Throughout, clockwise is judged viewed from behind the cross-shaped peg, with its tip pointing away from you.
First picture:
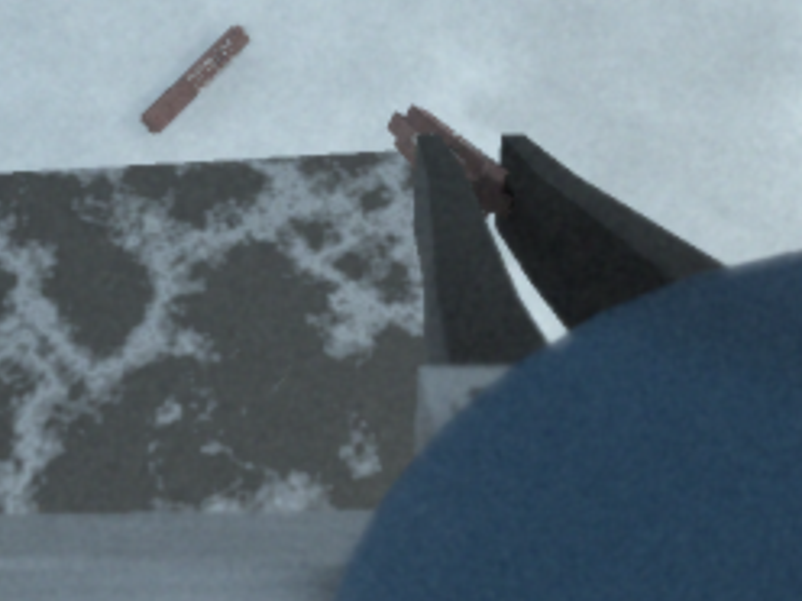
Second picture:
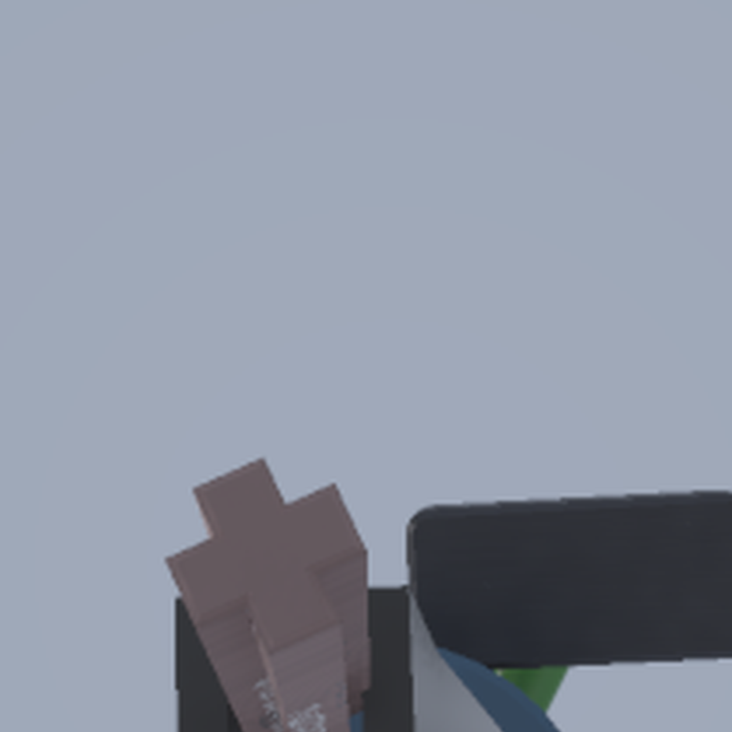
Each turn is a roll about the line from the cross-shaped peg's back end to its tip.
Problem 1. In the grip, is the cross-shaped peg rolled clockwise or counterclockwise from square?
clockwise
